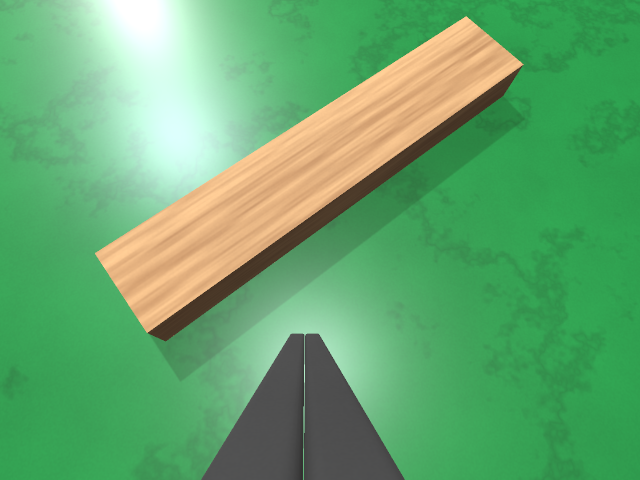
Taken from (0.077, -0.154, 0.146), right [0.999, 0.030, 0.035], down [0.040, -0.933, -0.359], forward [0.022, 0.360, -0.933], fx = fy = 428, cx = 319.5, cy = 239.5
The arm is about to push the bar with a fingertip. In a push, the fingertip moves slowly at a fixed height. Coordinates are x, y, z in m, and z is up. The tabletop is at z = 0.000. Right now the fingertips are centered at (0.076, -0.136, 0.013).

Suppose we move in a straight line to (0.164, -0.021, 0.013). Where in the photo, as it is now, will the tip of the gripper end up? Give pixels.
(533, 60)

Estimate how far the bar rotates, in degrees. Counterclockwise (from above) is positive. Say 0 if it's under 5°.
0

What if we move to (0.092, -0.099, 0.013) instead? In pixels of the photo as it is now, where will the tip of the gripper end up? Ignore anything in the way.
(357, 233)

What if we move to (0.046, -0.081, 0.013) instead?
(226, 178)

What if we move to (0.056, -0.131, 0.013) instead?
(241, 322)

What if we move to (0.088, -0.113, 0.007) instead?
(344, 276)

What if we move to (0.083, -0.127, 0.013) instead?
(327, 313)
